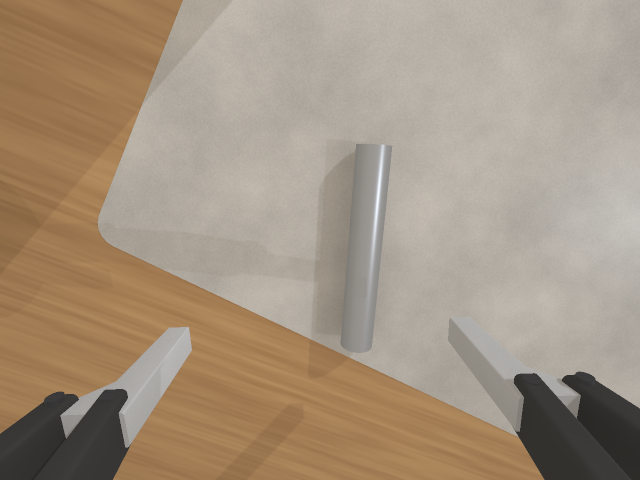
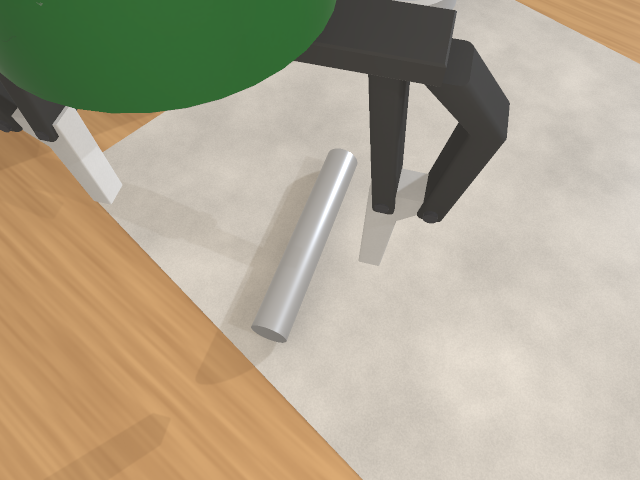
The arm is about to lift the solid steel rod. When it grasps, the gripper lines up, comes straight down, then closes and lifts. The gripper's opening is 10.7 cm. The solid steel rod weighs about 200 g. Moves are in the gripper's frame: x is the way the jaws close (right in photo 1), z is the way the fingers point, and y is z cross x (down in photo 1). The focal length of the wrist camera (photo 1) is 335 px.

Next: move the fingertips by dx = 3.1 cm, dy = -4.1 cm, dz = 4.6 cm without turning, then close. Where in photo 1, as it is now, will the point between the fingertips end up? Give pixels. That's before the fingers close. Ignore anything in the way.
[375, 215]

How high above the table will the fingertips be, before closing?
0.5 cm

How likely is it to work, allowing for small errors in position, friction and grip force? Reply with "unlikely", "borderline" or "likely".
likely
